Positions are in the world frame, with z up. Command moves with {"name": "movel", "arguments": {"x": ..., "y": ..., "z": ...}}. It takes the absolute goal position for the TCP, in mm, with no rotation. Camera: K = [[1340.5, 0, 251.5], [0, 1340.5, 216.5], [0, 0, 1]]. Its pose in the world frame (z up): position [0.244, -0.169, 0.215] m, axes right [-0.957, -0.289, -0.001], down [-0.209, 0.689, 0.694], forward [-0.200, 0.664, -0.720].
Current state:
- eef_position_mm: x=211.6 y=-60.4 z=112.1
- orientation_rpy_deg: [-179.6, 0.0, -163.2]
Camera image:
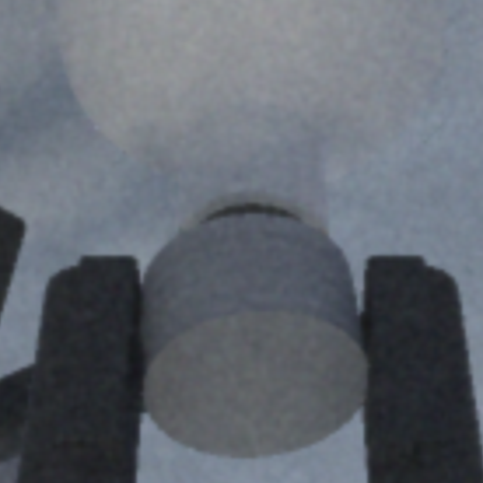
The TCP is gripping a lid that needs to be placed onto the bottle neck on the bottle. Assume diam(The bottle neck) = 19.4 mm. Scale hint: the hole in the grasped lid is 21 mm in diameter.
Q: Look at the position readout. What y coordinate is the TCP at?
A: -60.4 mm
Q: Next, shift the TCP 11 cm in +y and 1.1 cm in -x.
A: {"name": "movel", "arguments": {"x": 200.6, "y": 49.6, "z": 112.1}}
